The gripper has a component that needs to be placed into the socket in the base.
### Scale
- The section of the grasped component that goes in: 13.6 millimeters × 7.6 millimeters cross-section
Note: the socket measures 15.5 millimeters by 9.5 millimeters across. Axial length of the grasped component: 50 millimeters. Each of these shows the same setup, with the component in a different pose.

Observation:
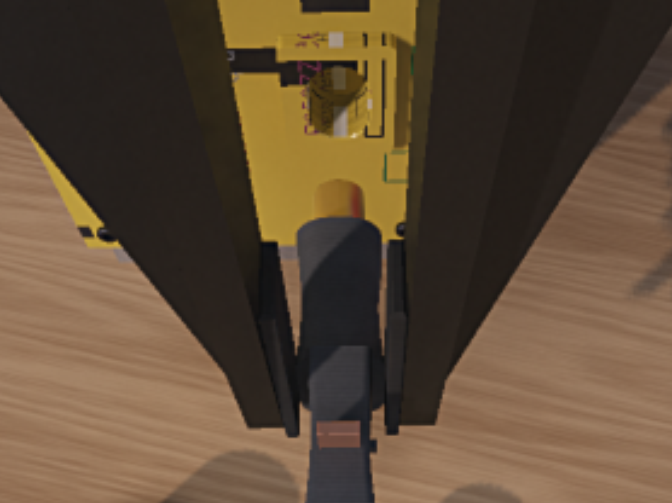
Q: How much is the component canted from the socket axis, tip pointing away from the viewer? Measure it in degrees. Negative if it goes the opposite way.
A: 0

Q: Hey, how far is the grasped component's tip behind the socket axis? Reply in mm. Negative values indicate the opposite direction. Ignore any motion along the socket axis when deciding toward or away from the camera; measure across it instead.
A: 0.0

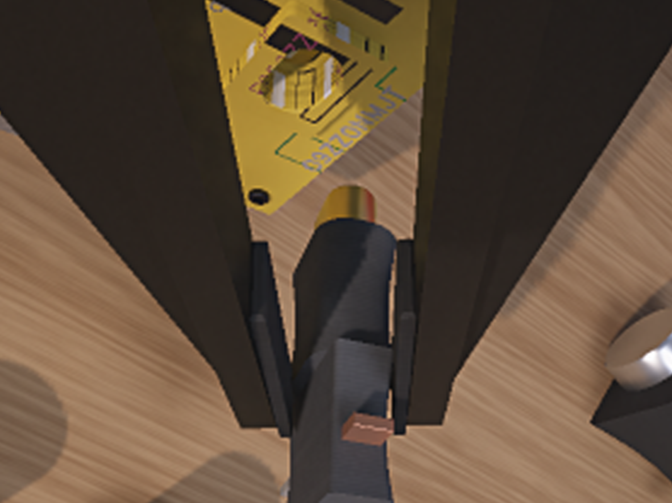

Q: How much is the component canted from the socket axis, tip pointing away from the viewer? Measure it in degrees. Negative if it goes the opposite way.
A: 8

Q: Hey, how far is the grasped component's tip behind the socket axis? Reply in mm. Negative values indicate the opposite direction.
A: 1.7

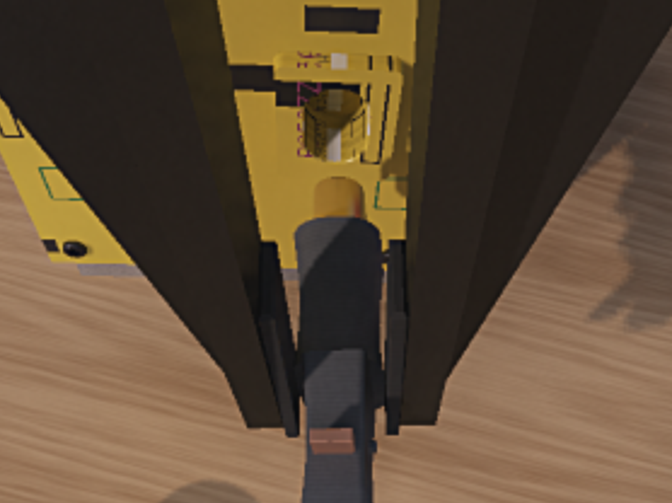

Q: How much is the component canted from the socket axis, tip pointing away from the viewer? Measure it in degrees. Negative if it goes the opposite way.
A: -2

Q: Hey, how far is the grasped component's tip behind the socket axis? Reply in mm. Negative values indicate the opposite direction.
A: 4.2

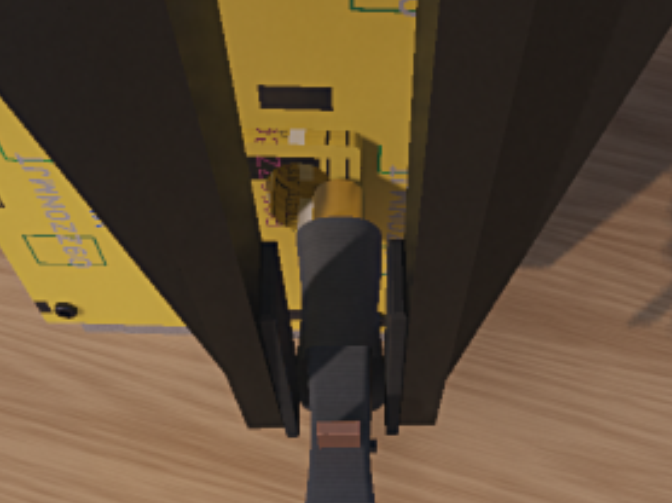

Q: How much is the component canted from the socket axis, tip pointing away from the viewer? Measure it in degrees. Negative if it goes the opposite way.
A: -2

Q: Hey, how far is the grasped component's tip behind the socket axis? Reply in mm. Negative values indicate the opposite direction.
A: 0.2

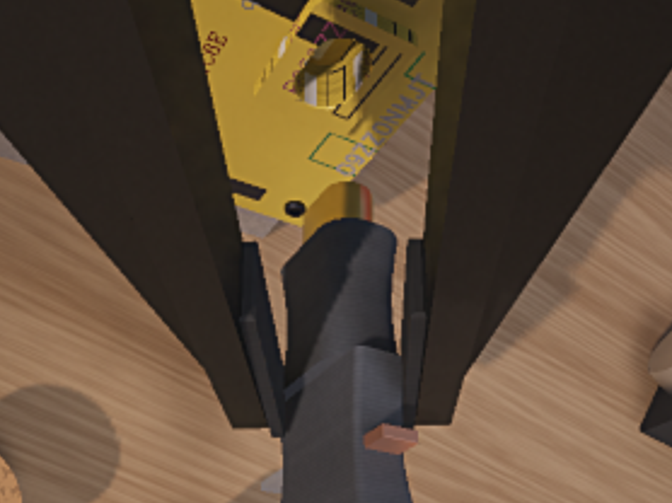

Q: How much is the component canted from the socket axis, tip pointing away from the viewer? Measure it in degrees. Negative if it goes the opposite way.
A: 0

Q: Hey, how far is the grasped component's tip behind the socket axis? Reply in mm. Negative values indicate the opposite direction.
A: 0.3

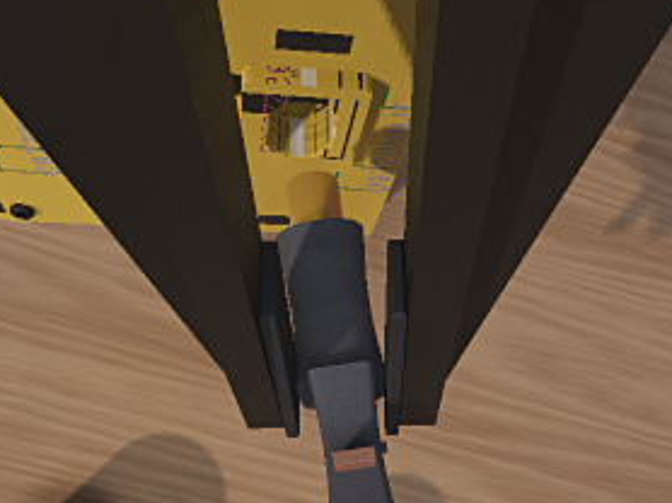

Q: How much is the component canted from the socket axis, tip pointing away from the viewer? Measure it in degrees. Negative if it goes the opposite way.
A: 2

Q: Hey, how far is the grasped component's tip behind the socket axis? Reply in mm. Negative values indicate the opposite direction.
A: -0.8

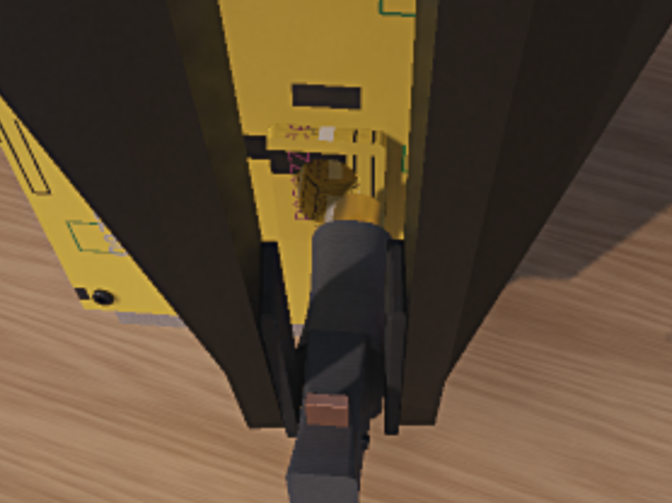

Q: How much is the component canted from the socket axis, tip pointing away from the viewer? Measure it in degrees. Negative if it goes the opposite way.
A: 4

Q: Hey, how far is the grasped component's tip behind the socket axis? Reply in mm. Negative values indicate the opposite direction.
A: -1.1

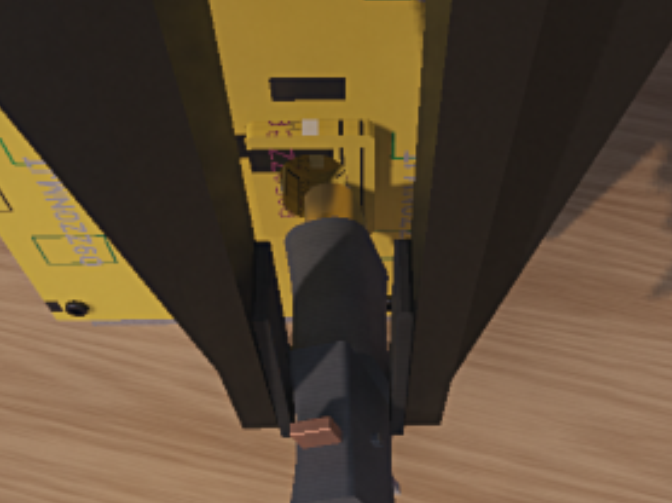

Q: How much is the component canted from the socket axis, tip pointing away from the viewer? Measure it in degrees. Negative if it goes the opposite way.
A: 2

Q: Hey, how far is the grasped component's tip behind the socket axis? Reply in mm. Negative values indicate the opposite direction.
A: 3.5
